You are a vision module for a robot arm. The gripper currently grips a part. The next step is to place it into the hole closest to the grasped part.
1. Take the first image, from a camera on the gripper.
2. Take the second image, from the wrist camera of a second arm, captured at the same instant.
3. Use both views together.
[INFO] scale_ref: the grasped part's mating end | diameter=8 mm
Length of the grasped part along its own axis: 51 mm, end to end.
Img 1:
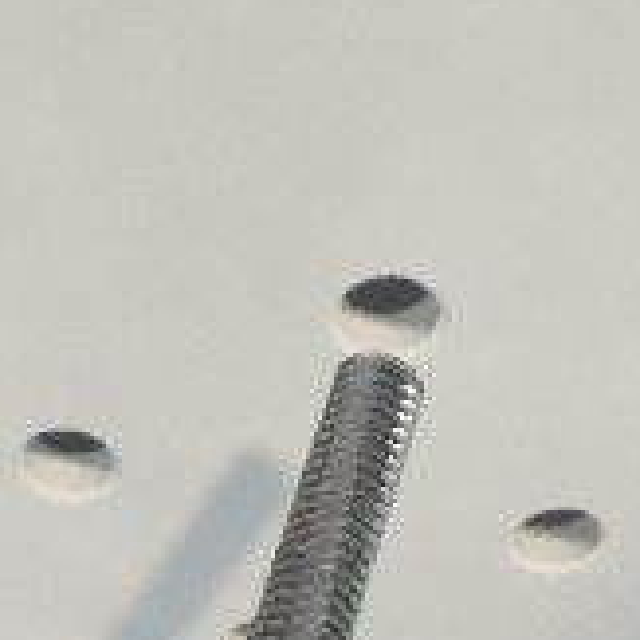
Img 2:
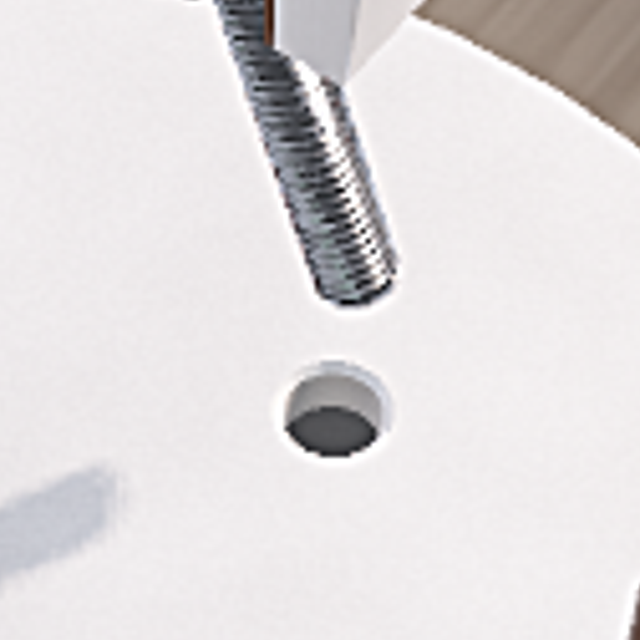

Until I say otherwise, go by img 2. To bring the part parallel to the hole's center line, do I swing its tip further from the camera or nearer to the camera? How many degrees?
4 degrees further
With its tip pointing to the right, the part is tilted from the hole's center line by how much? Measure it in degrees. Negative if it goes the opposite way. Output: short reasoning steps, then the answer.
Tip at (358, 279)
20 mm back along its center line: (305, 122)
If it were straight, that would be at (366, 133)
The difference has a component of 61.3 px to the left
At about 11.95 px/mm, that's 61.3 / 11.95 = 5.1 mm
Its back end leans asin(5.1 / 20) = 15° that way, so its tip points to the right
Answer: 15
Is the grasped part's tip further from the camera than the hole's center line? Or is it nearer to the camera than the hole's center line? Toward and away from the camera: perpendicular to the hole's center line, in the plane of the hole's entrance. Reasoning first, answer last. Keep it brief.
Img 2: tip at (358, 279), hole at (332, 410)
Img 1: tip at (381, 381), hole at (388, 321)
Let g be the gap along the axis, d the offset away from img 2's camera, and s the offset to the right in img 2
s ≈ 1.8 mm
In img 2 it looks 11.7 mm out along the axis: 0.58 g + 0.82 d = 11.7
In img 1 it looks 4.9 mm out along the axis: 0.68 g - 0.65 d - 0.34 s = 4.9
Solving: g = 13.0 mm, d = 5.1 mm
Answer: Further
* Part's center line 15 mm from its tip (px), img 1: (337, 521)
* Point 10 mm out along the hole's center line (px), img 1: (391, 399)
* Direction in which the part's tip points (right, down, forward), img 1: [0.28, -0.82, 0.50]
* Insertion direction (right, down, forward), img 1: [0.02, -0.81, 0.59]
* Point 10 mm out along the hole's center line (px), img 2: (335, 344)
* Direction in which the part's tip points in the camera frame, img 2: [0.27, 0.64, 0.72]
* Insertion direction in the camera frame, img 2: [0.02, 0.59, 0.81]
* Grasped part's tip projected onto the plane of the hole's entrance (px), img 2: (354, 365)
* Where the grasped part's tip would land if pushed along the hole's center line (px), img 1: (377, 277)
